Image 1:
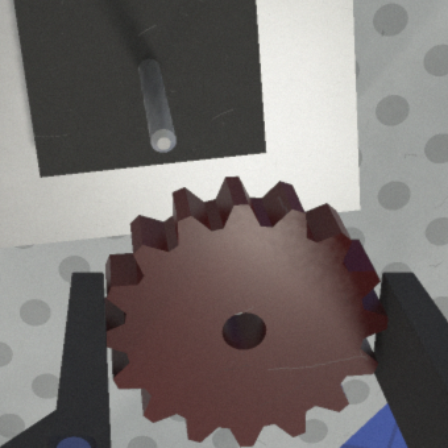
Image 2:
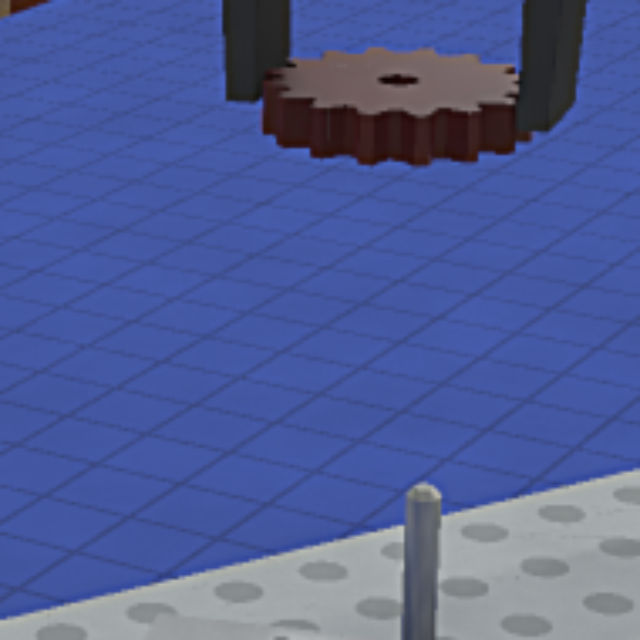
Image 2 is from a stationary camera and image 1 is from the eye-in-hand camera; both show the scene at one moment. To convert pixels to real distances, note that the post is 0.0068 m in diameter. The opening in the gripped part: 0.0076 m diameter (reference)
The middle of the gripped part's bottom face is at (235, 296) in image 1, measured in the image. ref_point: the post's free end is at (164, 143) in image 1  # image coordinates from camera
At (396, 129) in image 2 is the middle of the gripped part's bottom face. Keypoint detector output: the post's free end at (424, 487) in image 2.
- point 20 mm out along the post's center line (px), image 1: (171, 182)
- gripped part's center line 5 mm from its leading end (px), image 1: (239, 314)
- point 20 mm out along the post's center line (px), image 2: (428, 389)
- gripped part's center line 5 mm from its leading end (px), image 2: (397, 103)
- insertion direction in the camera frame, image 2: [0.01, 0.94, 0.33]
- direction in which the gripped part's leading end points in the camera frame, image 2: [0.01, 0.94, 0.33]
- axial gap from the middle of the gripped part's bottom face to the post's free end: 72.0 mm
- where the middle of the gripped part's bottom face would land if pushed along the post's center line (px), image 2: (384, 494)
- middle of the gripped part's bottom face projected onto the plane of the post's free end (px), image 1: (187, 121)

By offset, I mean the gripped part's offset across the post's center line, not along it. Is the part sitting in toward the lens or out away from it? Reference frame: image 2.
in

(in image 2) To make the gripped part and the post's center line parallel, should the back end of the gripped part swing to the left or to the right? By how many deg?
0°
